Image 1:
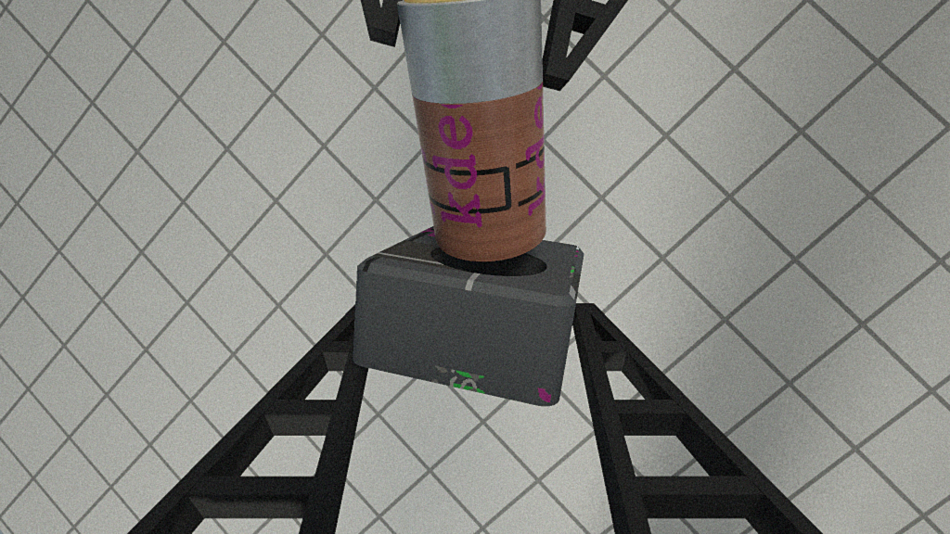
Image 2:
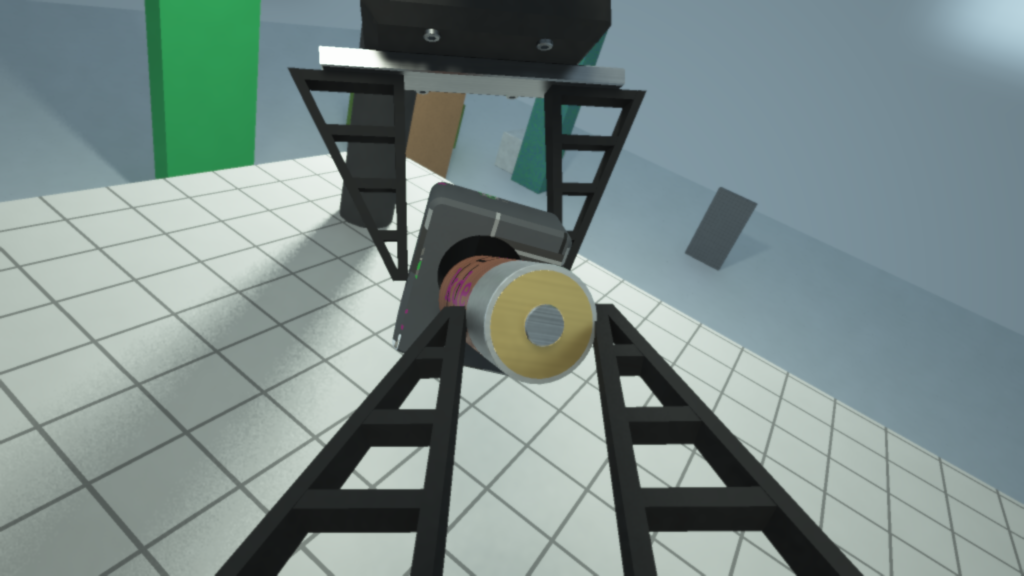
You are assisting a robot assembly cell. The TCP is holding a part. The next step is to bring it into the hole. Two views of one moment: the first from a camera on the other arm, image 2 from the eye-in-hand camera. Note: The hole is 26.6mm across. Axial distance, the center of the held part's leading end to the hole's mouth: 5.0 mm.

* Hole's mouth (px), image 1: [488, 258]
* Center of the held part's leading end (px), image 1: [490, 232]
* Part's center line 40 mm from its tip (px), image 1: [473, 51]
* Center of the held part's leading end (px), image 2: [481, 298]
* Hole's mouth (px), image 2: [481, 276]
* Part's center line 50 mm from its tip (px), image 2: [543, 324]
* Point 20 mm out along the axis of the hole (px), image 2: [485, 304]
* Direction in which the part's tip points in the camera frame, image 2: [-0.32, -0.09, 0.94]
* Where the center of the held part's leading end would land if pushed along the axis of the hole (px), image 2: [480, 292]
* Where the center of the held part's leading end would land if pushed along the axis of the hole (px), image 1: [488, 253]
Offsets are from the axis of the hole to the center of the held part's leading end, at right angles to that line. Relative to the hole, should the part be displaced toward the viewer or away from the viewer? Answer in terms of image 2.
Toward the viewer
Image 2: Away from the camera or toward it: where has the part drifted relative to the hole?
Away from it
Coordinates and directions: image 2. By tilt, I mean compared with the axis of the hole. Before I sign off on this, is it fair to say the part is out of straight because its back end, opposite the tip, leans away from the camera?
No
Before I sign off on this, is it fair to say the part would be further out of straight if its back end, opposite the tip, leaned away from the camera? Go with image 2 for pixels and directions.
No
